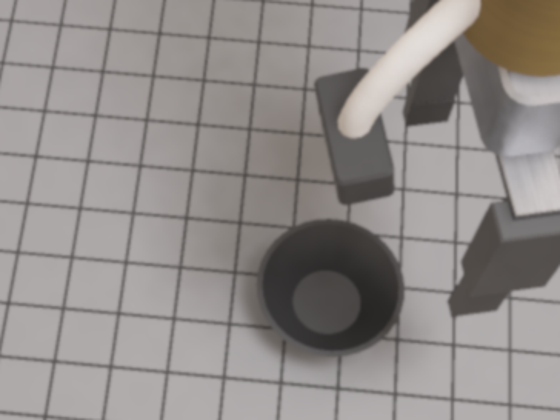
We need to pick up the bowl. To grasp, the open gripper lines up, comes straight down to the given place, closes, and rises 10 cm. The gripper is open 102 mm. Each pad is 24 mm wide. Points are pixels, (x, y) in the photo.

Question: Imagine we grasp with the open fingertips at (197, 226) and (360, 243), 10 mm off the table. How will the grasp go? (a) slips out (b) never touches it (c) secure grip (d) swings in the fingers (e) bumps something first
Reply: e
